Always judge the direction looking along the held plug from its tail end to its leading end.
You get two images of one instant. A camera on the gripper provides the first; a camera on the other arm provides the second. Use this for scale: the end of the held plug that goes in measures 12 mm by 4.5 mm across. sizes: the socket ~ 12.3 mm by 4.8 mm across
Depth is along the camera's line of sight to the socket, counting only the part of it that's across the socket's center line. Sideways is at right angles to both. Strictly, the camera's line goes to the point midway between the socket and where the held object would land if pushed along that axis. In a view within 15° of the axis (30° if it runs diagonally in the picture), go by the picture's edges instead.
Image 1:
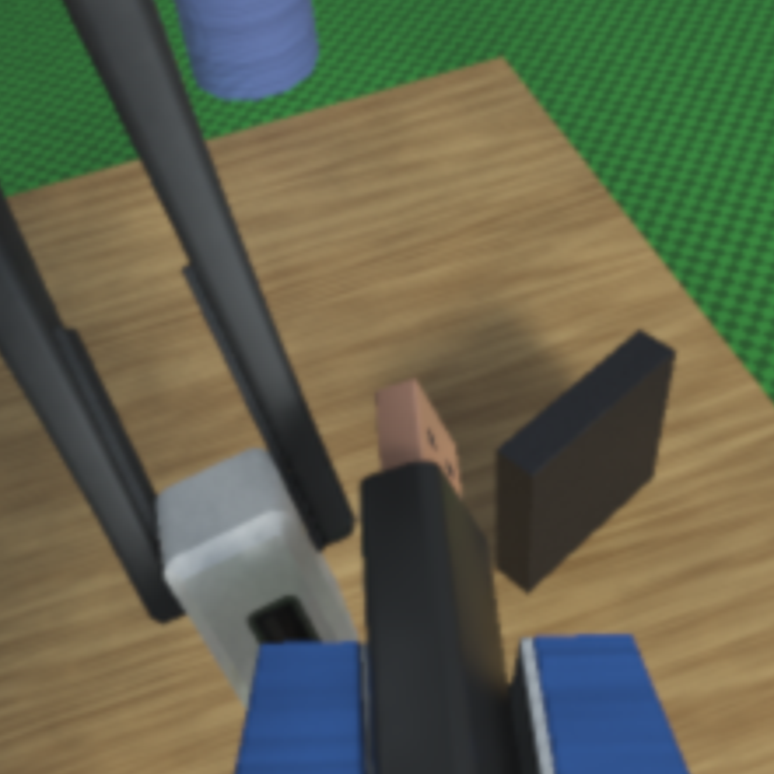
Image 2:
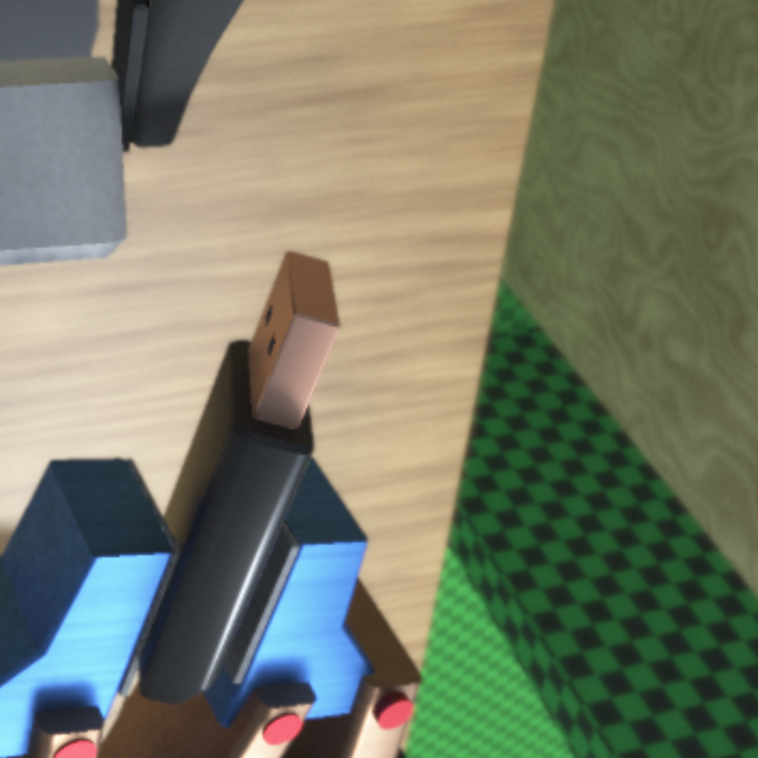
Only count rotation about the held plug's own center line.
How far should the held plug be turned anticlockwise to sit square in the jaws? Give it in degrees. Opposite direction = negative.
-23
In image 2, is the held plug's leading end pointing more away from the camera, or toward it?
Toward
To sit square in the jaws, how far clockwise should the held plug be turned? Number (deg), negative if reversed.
23
